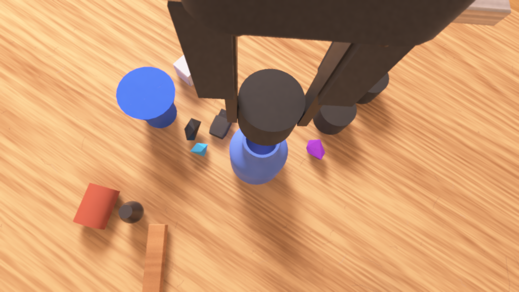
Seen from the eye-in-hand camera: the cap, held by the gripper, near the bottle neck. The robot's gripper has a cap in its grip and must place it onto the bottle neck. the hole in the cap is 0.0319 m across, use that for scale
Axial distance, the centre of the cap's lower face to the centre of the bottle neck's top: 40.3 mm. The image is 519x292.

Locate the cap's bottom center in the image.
(266, 118)
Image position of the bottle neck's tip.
(261, 139)
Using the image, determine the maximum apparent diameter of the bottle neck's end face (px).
38 px
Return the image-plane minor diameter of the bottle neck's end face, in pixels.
36 px
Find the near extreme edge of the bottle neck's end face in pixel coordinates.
(257, 156)
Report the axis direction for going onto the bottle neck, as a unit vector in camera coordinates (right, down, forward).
[-0.07, 0.25, 0.96]
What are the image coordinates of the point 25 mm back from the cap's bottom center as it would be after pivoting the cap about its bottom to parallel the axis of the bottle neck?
(270, 102)
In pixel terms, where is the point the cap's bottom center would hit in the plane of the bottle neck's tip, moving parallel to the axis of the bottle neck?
(261, 136)
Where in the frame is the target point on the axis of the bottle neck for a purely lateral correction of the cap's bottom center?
(267, 121)
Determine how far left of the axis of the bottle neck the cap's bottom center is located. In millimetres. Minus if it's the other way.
1
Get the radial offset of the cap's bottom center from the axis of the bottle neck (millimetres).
2 mm
